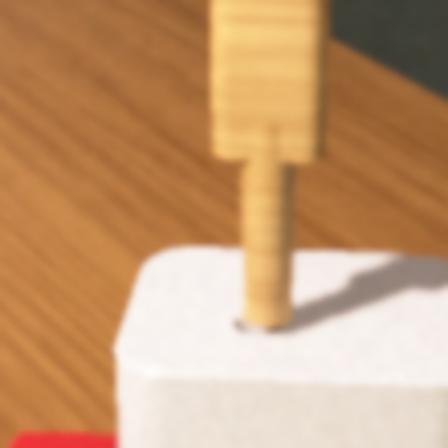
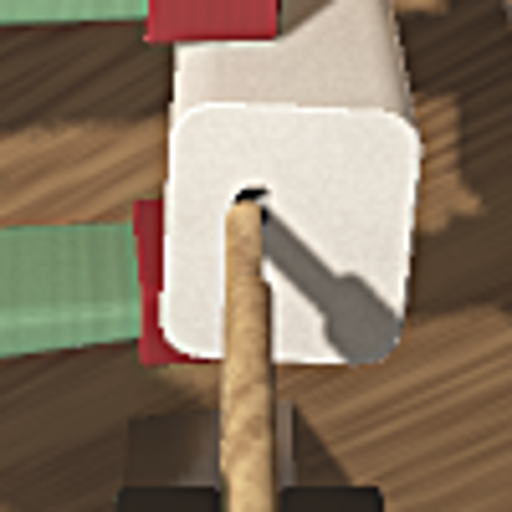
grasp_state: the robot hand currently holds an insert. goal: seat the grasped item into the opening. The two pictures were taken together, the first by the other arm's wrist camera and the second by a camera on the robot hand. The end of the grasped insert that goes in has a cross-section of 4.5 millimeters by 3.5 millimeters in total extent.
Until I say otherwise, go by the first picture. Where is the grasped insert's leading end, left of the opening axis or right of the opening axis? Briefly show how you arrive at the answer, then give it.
Tip at (267, 316), opening at (258, 324)
Gap along the axis ≈ 1.2 mm
Pushed straight in, it lands at (267, 329)
Its miss has a component of 9.0 px right
Scale that way ≈ 11.63 px/mm
Offset = 9.0 / 11.63 = 0.8 mm
Answer: Right
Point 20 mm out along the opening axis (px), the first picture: (260, 99)
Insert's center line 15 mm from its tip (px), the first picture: (269, 148)
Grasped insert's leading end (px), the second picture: (247, 219)
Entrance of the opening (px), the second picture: (256, 205)
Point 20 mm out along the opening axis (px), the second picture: (258, 340)
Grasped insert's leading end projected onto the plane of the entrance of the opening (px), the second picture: (247, 211)
